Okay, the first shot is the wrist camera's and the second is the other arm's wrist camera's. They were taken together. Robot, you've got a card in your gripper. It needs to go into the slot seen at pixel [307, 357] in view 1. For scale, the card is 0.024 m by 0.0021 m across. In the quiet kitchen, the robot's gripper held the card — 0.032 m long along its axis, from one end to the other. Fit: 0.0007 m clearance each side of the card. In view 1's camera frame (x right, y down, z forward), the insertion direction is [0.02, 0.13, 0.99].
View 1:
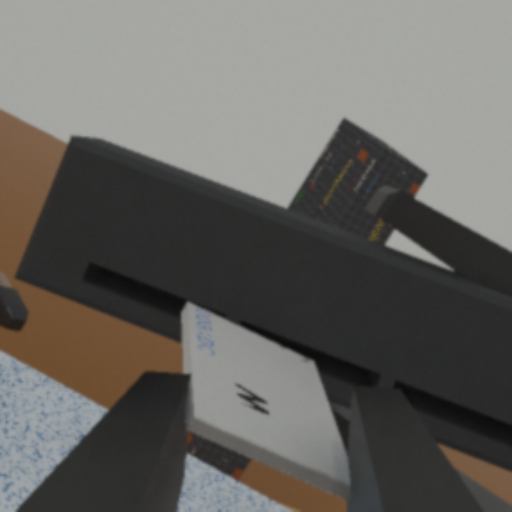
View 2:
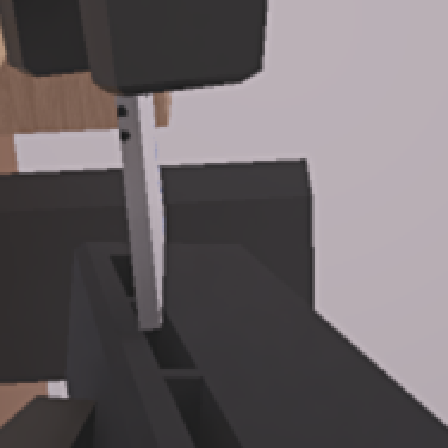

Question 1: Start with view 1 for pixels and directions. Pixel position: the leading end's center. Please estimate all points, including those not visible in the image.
(248, 337)
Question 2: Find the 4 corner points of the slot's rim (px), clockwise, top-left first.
(240, 319), (381, 374), (374, 394), (233, 339)
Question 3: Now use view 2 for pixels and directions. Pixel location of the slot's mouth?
(160, 331)
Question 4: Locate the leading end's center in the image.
(153, 273)
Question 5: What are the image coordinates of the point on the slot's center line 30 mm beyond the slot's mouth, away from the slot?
(178, 36)
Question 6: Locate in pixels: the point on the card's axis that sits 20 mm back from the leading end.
(136, 103)
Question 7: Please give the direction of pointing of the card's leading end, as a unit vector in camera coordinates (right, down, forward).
[0.06, 0.97, 0.25]
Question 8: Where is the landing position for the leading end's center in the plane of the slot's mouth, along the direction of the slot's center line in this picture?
(151, 307)
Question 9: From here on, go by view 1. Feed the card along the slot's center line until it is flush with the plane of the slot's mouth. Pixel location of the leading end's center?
(250, 332)
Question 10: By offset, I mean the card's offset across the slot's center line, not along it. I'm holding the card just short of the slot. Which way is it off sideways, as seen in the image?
Left.
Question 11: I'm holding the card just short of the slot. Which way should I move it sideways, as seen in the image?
Right.
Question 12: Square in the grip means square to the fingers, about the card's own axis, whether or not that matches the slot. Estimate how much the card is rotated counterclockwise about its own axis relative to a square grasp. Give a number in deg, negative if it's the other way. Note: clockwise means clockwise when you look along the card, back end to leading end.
-26
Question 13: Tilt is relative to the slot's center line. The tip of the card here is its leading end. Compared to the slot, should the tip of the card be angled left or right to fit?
Right.
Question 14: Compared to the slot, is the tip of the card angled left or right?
Left.
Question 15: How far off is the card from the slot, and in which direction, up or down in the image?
4.0 mm up
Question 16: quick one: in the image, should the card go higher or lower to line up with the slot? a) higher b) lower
b
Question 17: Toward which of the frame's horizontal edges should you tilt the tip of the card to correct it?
Toward the bottom edge
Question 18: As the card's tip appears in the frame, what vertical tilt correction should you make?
Tip tilted down
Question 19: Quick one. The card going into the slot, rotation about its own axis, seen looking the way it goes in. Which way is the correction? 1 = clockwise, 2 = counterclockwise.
2
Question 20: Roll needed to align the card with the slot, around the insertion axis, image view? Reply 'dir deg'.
ccw 9
